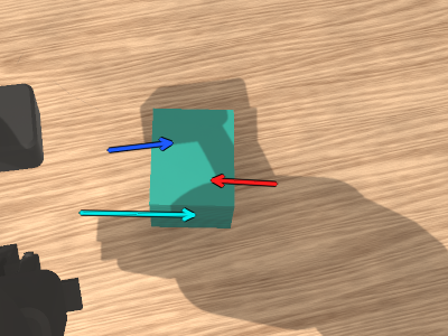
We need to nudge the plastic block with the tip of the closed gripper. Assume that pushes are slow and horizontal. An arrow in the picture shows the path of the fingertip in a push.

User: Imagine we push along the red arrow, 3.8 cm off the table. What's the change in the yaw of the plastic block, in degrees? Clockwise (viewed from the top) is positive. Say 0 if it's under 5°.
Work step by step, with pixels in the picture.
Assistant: The push goes from [275, 183] to [213, 180].
In the picture, it goes mostly left.
The center of mass is at [192, 169]. Projected to the push's height, it's at [192, 159].
The push's line passes below the center of mass.
Pushing left, below the center of mass, turns it clockwise.
Answer: 16
